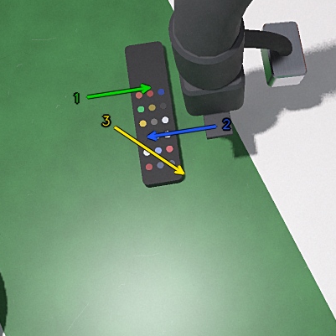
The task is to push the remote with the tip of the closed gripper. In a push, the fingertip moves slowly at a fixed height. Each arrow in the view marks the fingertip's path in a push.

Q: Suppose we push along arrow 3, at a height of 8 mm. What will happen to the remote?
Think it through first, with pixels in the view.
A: The push goes from (115, 127) to (182, 173).
In the view, it goes mostly right.
The center of mass is at (153, 113).
The push's line passes below the center of mass.
Pushing right, below the center of mass, turns it counterclockwise.
Answer: It slides, and turns counterclockwise by about 25° (seen from above).
